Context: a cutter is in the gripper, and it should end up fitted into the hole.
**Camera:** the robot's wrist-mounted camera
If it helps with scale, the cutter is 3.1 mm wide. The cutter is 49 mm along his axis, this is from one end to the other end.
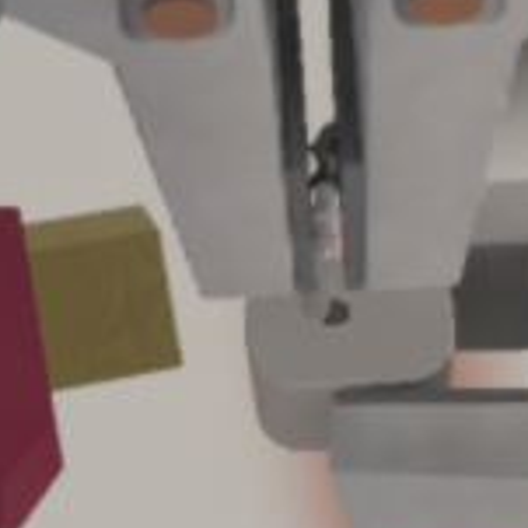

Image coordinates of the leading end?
(315, 308)
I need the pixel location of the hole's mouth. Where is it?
(332, 310)
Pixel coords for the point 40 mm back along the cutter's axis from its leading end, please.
(323, 175)
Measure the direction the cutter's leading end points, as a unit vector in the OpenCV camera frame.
[-0.07, 0.25, 0.97]
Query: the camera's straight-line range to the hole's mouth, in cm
19.7 cm
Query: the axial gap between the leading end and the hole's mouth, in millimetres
8.1 mm
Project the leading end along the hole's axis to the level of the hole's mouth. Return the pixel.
(318, 344)
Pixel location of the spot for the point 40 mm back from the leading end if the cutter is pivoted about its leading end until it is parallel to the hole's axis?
(298, 83)
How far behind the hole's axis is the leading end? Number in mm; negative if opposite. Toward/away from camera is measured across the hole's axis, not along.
-4.5
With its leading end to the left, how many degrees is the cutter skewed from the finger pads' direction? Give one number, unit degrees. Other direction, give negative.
3
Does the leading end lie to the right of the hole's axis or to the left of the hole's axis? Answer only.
Left
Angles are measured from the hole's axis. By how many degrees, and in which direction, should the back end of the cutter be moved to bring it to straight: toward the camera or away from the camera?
14°, away from the camera
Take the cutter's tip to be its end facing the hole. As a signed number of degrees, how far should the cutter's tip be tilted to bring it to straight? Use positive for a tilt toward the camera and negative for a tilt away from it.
+14°
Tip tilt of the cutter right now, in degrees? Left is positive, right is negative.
+2°
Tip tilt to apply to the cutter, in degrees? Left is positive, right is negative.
-2°
